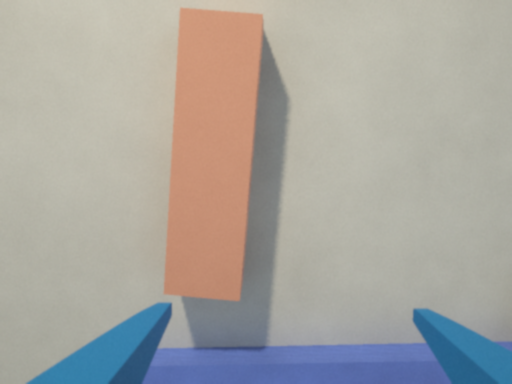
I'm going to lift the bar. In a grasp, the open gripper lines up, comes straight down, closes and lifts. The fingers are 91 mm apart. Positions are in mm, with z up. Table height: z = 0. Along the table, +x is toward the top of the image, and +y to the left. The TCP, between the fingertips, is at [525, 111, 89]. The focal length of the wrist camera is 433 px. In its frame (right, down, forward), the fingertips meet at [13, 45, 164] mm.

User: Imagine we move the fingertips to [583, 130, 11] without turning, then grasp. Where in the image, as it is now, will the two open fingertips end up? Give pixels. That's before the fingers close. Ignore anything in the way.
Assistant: [166, 150] and [334, 152]

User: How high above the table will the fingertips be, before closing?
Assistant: 11 mm

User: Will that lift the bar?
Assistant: Yes
